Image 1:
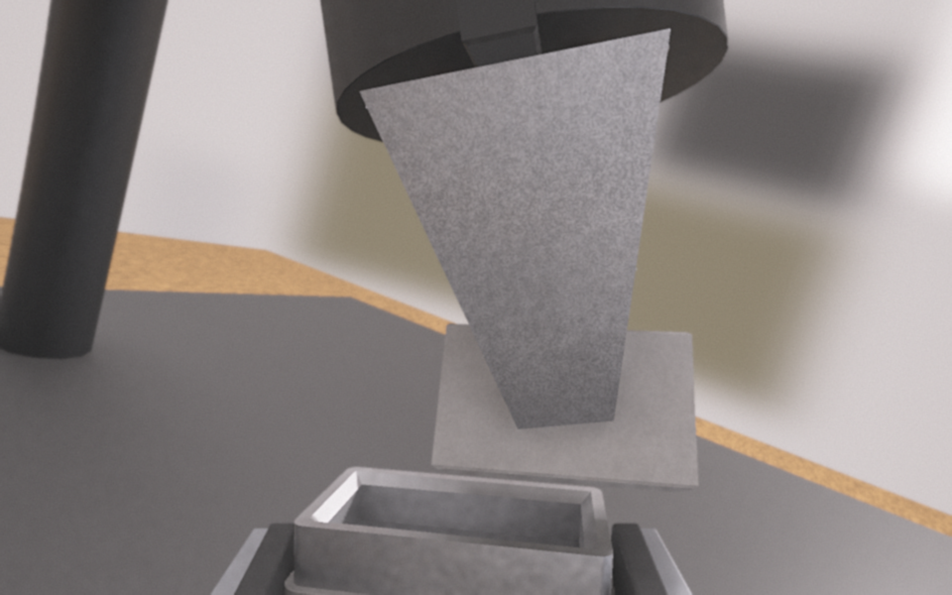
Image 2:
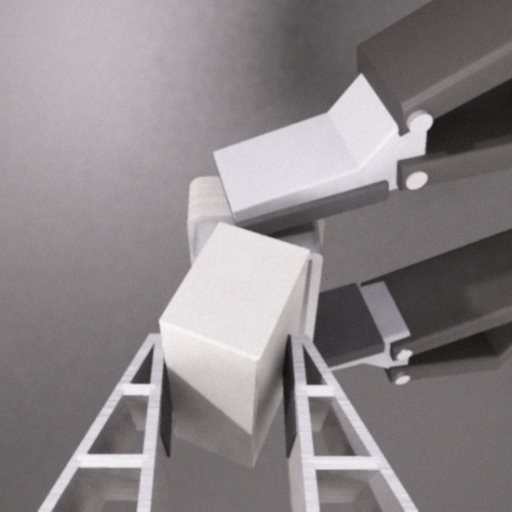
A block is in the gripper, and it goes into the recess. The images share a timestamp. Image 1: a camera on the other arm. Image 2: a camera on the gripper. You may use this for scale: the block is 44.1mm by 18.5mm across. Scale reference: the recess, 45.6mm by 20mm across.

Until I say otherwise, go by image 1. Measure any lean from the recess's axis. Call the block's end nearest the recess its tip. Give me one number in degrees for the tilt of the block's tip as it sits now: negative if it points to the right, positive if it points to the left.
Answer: +2°
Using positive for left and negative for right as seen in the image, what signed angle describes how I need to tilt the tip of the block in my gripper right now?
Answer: -2°
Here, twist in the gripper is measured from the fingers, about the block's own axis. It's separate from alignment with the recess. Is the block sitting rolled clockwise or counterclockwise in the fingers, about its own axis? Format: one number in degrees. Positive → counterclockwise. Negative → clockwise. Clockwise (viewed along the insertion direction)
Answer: 0
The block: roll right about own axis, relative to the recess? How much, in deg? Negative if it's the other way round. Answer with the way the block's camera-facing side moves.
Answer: -1
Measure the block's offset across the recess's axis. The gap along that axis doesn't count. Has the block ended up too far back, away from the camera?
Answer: No
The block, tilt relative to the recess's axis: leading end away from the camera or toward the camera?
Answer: toward
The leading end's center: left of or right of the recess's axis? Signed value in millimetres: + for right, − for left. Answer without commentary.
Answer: 18
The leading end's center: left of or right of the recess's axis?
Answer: right
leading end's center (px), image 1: (560, 480)
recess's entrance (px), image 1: (460, 504)
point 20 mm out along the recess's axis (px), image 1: (463, 399)
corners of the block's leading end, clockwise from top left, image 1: (434, 467), (694, 488), (675, 492), (453, 473)
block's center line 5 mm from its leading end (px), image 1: (561, 452)
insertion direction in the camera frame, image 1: [-0.03, 1.00, 0.06]
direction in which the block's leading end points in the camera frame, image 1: [-0.08, 0.94, -0.33]
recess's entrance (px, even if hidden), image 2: (256, 326)
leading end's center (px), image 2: (260, 302)
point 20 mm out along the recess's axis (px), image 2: (259, 400)
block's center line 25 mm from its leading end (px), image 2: (213, 398)
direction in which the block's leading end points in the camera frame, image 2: [0.41, -0.67, 0.61]
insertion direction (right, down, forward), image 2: [0.02, -0.72, 0.69]
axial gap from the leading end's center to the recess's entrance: 7 mm
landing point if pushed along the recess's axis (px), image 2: (259, 279)
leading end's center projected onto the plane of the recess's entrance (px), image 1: (558, 515)
